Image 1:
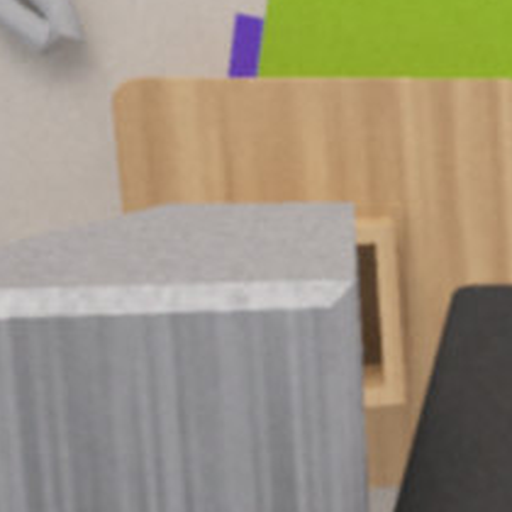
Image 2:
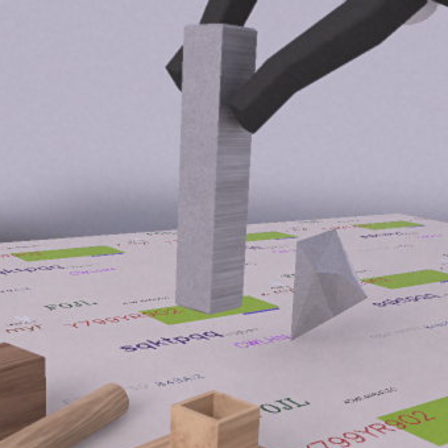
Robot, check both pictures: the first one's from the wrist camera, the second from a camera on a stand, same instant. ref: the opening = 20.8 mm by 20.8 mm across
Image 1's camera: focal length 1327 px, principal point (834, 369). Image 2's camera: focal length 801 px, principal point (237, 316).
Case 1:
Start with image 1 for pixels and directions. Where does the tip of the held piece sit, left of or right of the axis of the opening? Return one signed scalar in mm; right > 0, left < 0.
-1.5
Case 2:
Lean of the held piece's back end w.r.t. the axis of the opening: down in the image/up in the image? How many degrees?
0.0°
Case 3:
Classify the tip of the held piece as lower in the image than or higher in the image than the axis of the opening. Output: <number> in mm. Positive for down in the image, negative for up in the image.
-8.5
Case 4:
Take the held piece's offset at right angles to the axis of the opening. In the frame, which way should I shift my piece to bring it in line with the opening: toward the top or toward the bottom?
bottom
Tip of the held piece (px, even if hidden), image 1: (269, 287)
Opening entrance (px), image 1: (302, 319)
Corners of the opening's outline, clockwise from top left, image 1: (215, 248), (376, 242), (385, 387), (228, 398)
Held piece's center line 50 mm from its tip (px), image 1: (229, 348)
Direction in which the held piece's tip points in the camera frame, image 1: [-0.34, -0.15, 0.93]
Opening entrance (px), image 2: (215, 405)
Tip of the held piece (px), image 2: (208, 306)
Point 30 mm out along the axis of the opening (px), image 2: (219, 335)
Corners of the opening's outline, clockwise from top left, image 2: (179, 405), (214, 392), (251, 406), (217, 420)
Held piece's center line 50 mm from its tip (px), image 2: (214, 175)
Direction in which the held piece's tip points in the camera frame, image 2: [-0.05, 0.96, 0.27]
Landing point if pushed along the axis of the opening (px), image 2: (204, 412)
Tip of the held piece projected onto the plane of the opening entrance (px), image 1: (287, 259)
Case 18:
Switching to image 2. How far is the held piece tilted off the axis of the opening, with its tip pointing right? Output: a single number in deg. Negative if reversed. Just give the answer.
0.0
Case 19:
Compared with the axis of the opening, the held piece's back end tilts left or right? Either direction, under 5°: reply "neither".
neither
